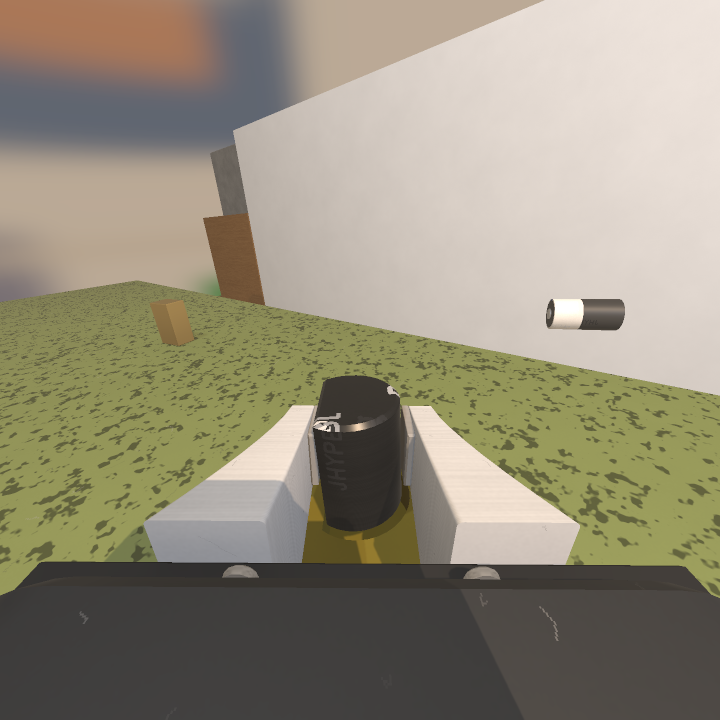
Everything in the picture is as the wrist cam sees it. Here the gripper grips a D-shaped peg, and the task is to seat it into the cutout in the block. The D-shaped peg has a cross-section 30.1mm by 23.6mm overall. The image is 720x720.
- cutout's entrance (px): (358, 493)
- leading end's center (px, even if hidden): (356, 493)
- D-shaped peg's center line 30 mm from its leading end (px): (349, 418)
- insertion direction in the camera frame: [0.06, 0.91, 0.40]
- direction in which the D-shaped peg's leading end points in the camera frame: [0.06, 0.91, 0.40]
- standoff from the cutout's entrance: 0 mm
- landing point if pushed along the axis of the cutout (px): (356, 494)

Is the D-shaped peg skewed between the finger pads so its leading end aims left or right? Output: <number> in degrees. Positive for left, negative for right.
-4

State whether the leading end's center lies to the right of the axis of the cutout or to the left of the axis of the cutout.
left
